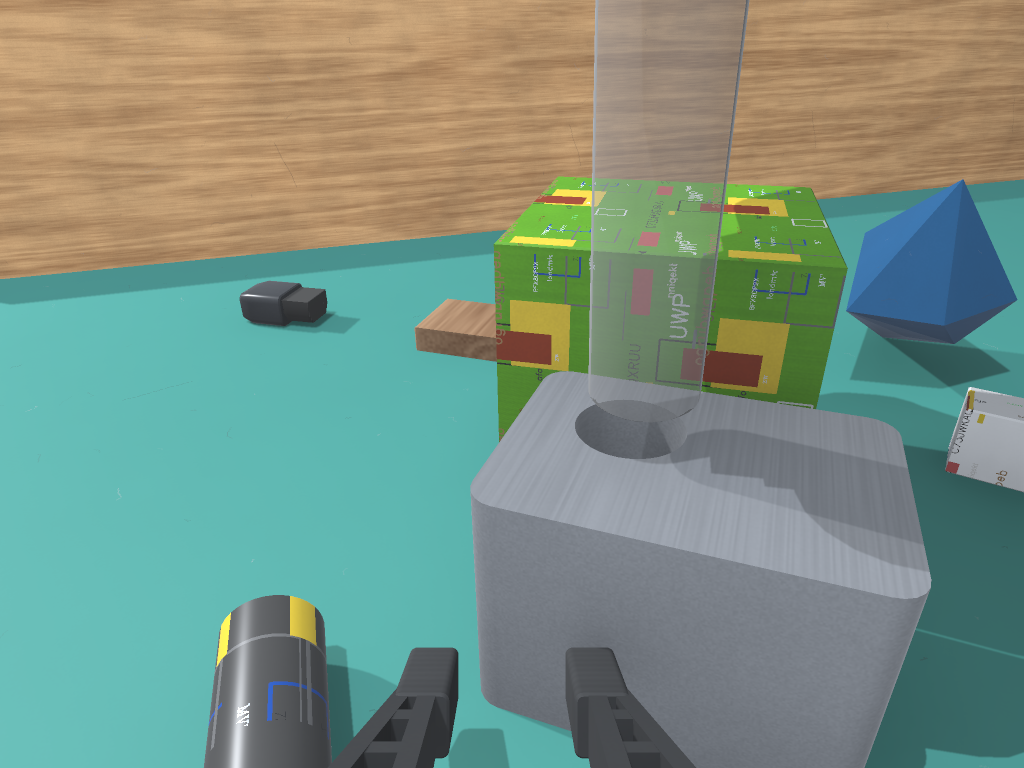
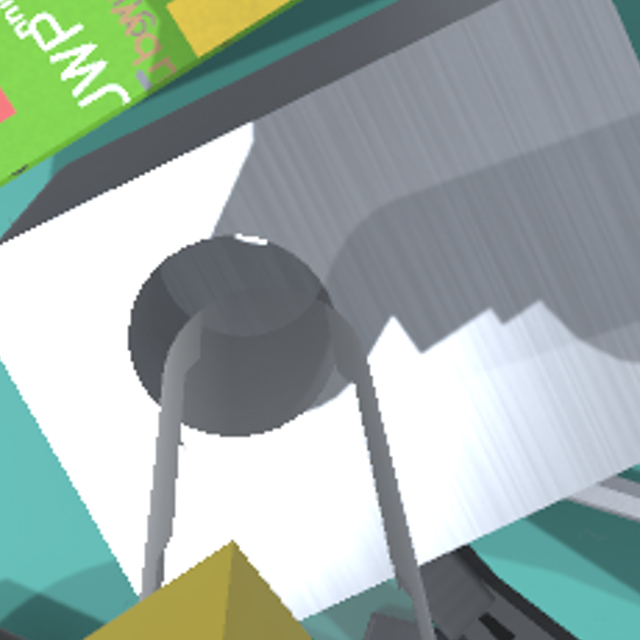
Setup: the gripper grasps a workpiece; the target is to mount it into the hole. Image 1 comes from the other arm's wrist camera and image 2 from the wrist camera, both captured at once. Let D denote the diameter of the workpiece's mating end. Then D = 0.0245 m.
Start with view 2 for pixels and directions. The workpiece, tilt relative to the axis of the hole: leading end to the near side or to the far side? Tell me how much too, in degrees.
near side, 4 degrees
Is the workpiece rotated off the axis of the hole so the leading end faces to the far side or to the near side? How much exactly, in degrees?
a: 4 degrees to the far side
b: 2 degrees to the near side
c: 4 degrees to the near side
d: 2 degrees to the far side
c
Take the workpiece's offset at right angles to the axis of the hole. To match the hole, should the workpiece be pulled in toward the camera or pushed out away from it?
Pulled in
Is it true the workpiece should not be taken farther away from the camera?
Yes
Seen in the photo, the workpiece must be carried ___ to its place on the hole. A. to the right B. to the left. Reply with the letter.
B
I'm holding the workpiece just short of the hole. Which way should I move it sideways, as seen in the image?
Left.
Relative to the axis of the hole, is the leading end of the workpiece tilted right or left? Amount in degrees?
left, 2 degrees
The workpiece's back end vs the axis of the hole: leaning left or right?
right
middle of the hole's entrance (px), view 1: (630, 427)
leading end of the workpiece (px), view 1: (643, 393)
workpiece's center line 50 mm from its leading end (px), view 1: (659, 166)
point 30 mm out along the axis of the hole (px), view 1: (639, 309)
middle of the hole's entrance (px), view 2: (233, 338)
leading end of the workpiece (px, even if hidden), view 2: (267, 383)
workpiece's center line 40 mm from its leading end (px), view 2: (277, 544)
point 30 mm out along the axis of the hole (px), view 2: (224, 416)
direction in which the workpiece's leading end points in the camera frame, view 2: [-0.09, -0.34, 0.93]
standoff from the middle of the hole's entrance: 11.9 mm
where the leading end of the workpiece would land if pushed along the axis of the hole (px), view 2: (268, 354)
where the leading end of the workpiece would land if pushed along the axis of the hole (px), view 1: (639, 437)
